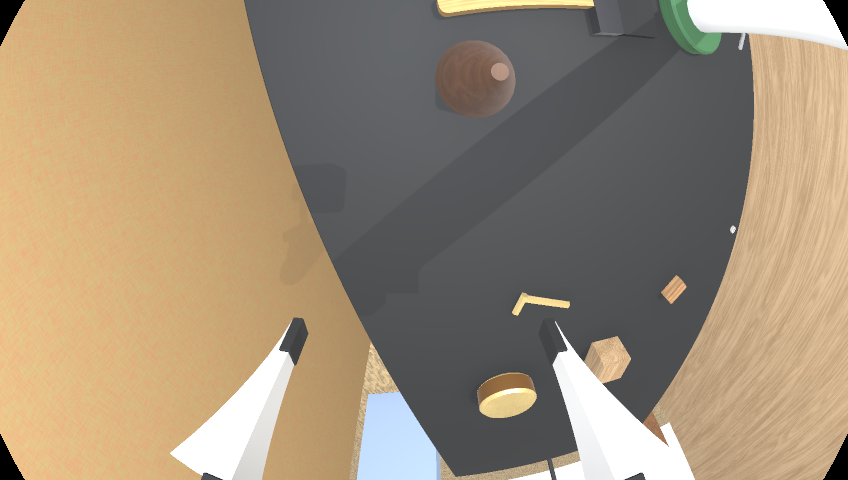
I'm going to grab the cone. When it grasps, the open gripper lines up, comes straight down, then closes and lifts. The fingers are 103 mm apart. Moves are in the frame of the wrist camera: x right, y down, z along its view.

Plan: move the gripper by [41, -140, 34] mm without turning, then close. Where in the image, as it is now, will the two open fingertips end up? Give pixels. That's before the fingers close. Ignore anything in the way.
[405, 66] and [567, 80]

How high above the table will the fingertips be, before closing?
53 mm

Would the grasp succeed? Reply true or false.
true

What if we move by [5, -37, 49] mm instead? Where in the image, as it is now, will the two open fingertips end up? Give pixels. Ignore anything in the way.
[343, 241] and [518, 241]

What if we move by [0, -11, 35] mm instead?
[329, 289] and [517, 289]
